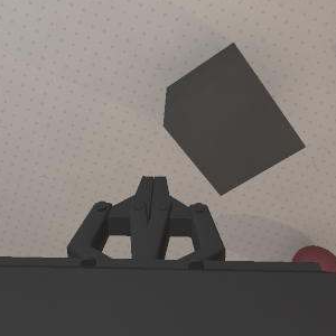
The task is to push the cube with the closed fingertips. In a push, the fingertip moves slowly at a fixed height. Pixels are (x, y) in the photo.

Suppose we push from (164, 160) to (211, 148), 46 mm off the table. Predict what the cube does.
It slides, and turns counterclockwise by about 30° (seen from above).
